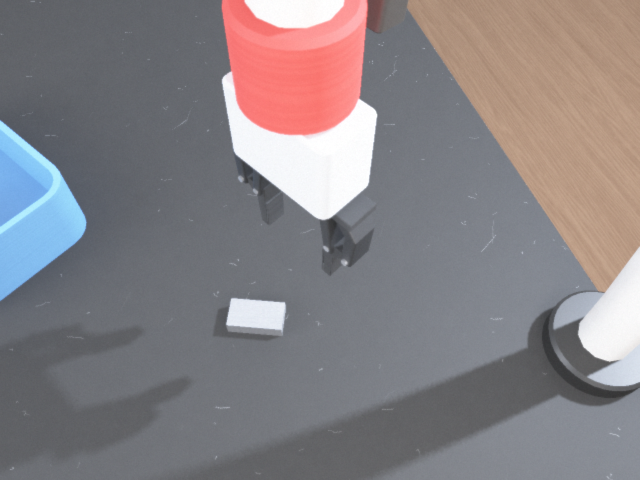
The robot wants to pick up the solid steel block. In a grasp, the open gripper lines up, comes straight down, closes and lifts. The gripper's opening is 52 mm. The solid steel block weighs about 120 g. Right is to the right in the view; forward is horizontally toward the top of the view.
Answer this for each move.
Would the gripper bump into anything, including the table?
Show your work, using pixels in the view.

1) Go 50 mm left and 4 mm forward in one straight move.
Path of the gripper's tip: (302, 240) to (231, 236)
Height above the table: 118 mm to 118 mm
Nothing is in the way.
Answer: No.
